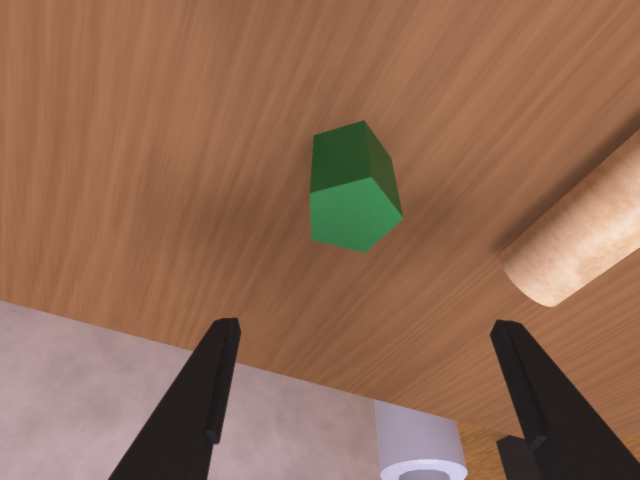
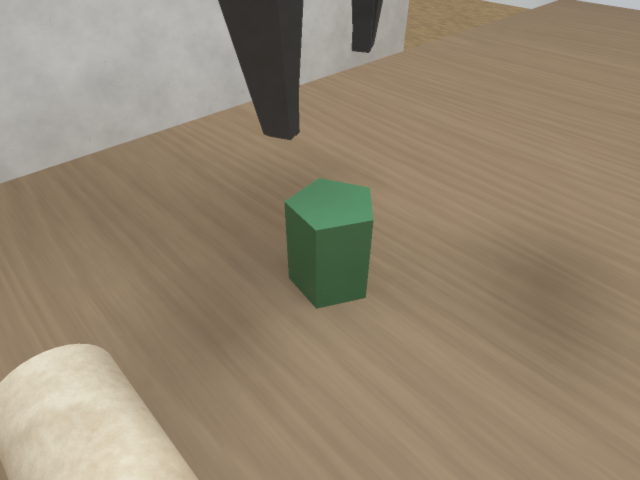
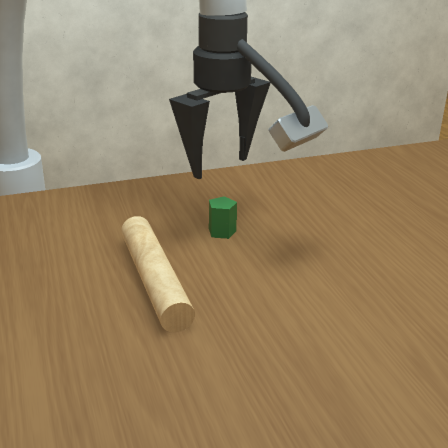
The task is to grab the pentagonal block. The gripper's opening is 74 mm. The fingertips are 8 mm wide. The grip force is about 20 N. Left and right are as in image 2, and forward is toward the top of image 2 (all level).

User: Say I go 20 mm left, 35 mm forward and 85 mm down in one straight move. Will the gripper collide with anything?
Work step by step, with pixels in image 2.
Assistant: Path of the gripper's tip: [330, 84] to [286, 223]
Height above the table: 92 mm to 7 mm
Nothing is in the way.
Answer: No
